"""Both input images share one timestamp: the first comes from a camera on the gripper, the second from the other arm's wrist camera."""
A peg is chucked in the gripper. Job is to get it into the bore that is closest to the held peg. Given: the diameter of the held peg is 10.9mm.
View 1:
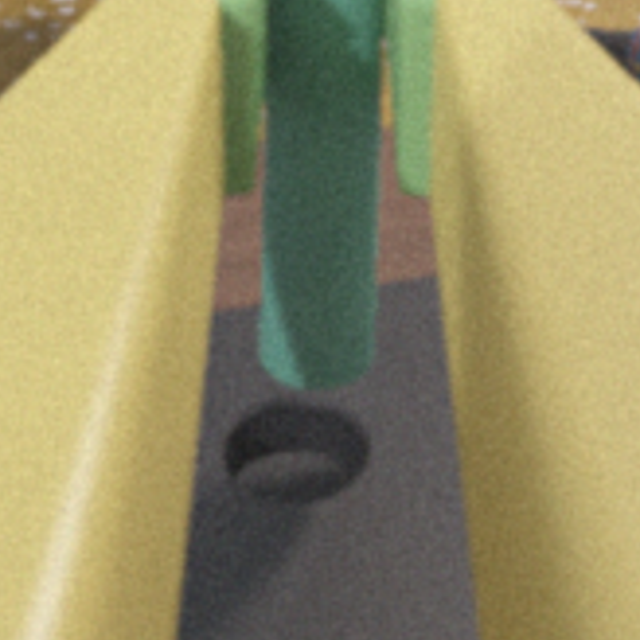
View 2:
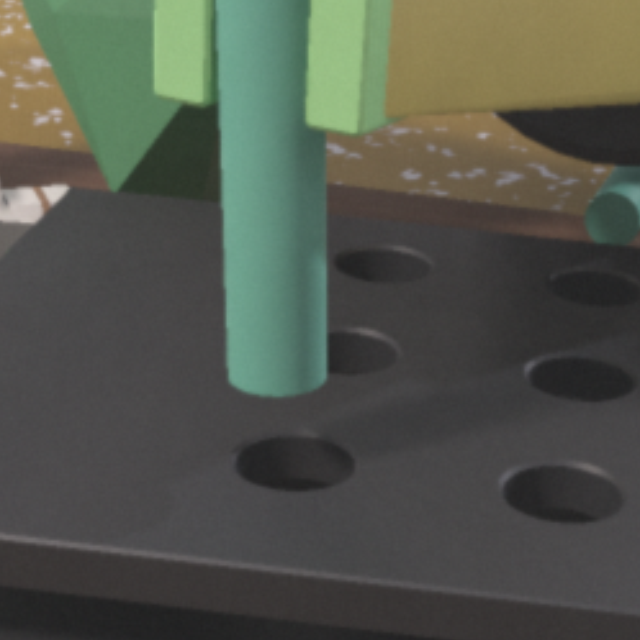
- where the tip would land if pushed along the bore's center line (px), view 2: [277, 456]
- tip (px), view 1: [316, 351]
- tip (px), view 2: [277, 375]
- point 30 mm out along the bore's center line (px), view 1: [292, 161]
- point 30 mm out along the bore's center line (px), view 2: [296, 208]
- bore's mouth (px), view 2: [295, 459]
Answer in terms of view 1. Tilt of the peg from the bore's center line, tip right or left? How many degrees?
left, 1°
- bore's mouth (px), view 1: [294, 446]
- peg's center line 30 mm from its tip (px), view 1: [324, 60]
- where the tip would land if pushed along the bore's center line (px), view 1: [317, 444]
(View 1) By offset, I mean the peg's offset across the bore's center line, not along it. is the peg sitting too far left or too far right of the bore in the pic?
too far right
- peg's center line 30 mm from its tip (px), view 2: [273, 106]
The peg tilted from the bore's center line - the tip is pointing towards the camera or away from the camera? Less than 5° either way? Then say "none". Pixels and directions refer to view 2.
none
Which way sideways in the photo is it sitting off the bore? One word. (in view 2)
left
